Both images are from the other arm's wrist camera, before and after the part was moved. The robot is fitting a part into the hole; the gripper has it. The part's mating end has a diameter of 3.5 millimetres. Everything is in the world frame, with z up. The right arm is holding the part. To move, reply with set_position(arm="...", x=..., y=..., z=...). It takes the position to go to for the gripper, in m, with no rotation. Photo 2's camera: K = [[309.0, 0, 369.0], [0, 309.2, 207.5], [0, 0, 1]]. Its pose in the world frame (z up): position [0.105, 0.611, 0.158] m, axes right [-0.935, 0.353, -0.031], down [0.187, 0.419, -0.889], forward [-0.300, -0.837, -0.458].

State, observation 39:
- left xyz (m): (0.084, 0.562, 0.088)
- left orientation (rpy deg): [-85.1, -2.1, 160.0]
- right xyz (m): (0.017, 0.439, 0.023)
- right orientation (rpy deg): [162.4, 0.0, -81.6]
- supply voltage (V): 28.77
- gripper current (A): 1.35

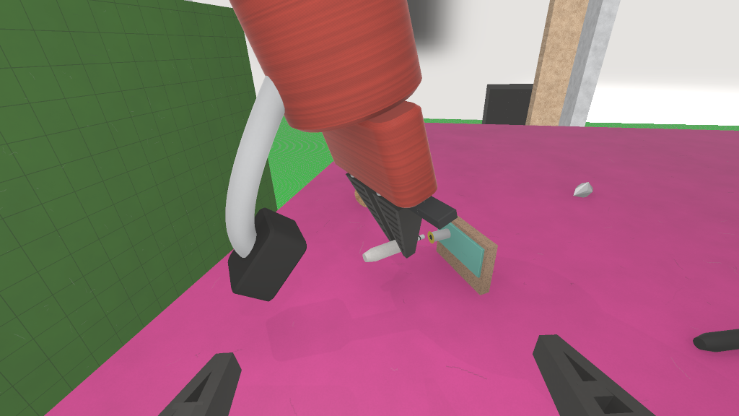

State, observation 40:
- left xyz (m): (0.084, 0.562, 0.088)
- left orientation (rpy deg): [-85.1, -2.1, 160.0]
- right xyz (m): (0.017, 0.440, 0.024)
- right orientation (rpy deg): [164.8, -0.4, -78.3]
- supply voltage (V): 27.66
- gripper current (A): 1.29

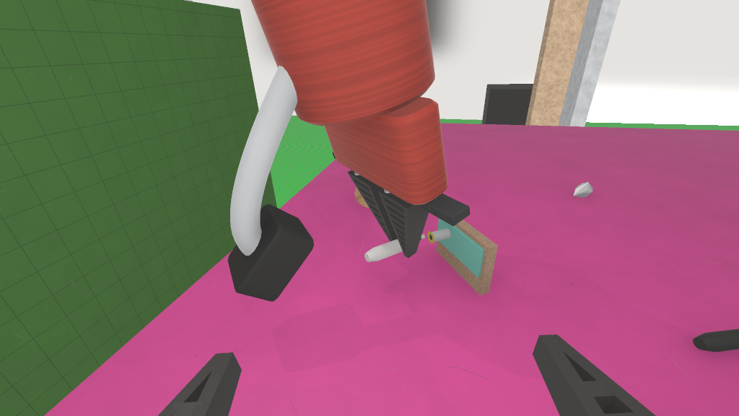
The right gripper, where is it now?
(0.017, 0.440, 0.024)

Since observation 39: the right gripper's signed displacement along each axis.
(0.000, 0.001, 0.001)

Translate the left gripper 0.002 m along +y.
set_position(arm="left", x=0.084, y=0.564, z=0.088)
